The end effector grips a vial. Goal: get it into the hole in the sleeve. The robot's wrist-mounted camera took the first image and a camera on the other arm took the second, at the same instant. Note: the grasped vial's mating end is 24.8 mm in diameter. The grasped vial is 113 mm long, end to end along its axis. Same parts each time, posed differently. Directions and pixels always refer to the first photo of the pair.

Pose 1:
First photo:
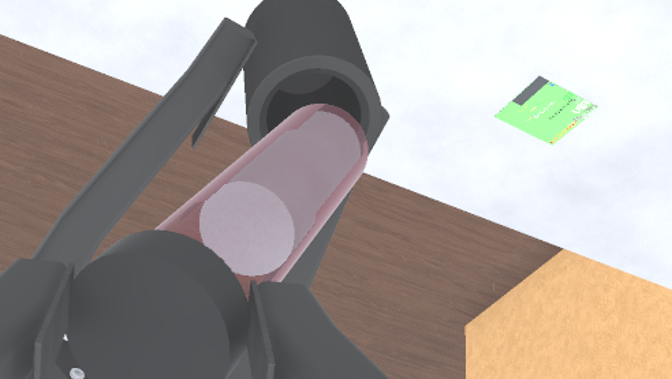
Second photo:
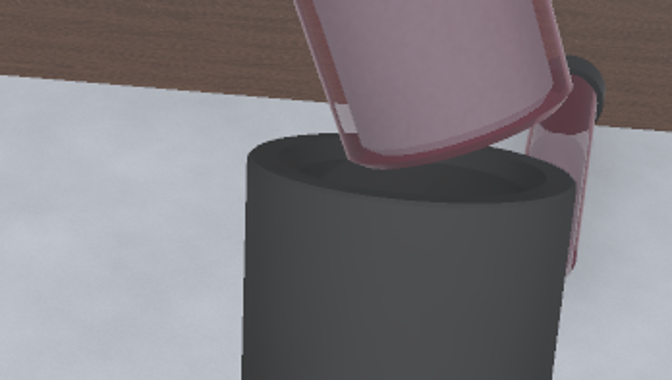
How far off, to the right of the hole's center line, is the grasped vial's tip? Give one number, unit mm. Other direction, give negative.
1
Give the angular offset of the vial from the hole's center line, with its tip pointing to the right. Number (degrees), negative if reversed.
18
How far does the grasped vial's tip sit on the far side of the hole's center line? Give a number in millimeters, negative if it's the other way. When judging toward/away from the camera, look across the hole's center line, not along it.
6

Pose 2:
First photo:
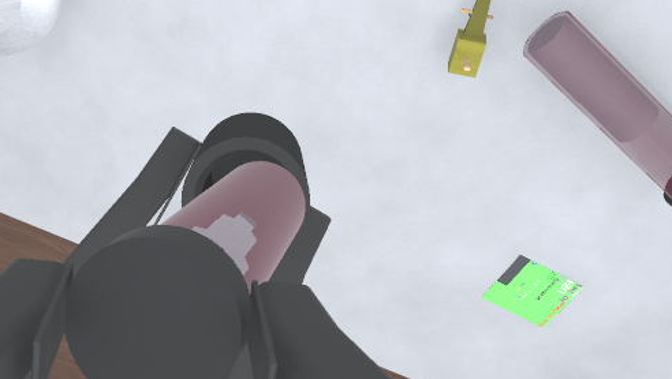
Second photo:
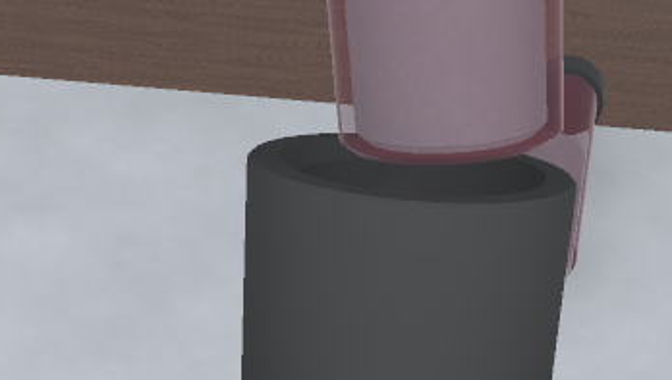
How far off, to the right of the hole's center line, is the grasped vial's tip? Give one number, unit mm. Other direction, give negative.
4
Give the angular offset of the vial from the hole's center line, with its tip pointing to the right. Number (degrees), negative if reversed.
8
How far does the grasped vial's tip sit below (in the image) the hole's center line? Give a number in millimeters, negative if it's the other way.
0

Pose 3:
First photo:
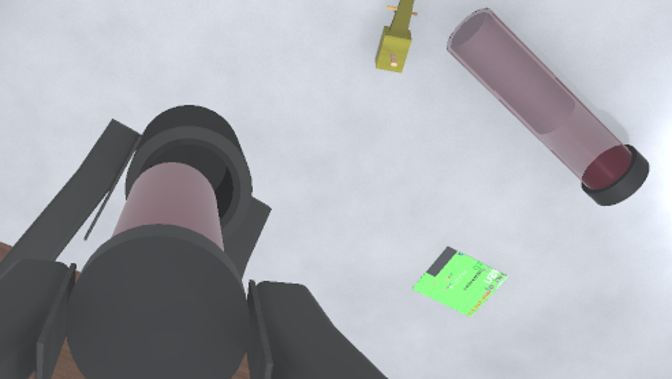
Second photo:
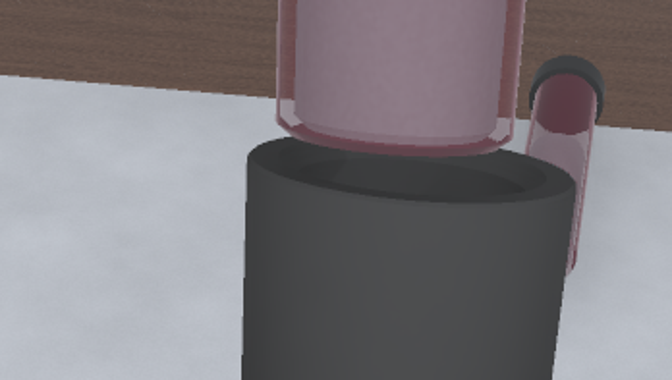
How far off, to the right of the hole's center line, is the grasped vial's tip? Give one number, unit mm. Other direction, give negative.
-5
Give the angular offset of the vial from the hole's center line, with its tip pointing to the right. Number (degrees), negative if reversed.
0
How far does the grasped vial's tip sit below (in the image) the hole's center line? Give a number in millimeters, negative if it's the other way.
4
